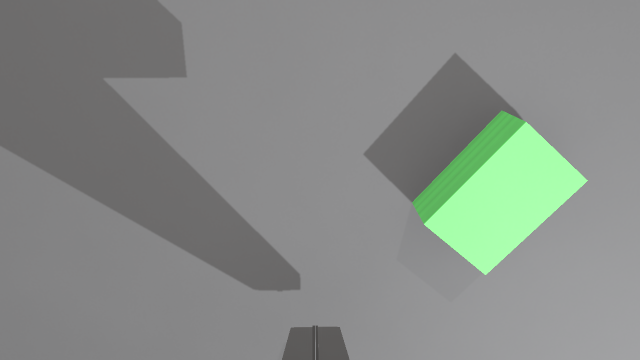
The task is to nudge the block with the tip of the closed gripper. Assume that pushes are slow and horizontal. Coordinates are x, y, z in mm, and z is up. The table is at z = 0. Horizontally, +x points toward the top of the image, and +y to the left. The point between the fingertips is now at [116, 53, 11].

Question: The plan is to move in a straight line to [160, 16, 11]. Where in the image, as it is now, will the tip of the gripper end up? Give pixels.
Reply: [451, 192]

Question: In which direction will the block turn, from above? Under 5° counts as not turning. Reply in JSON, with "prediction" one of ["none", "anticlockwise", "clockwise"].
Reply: {"prediction": "clockwise"}
